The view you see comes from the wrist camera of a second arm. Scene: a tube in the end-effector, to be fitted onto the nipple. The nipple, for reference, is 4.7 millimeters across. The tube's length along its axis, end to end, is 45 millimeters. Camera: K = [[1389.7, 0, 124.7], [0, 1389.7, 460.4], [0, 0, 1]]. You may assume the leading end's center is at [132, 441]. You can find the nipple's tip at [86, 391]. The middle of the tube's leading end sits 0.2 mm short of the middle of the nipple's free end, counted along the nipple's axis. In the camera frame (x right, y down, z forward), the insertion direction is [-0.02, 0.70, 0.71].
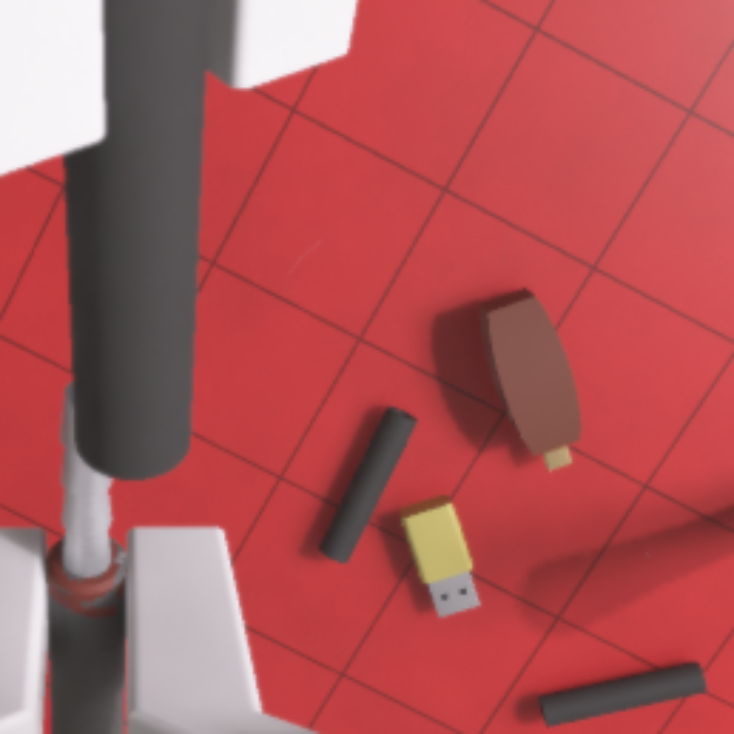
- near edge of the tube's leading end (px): [133, 483]
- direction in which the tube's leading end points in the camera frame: [0.00, 0.70, 0.71]
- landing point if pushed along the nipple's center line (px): [132, 443]

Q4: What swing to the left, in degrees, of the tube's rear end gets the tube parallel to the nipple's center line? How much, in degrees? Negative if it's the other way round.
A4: -1

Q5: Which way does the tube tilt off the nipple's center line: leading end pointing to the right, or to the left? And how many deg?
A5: 1° right

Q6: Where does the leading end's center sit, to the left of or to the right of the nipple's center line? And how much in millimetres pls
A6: 3.9 mm right

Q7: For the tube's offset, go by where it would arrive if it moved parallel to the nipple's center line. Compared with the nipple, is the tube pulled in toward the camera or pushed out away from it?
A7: Pulled in

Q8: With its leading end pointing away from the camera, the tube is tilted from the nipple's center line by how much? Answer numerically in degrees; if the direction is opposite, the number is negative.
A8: 0
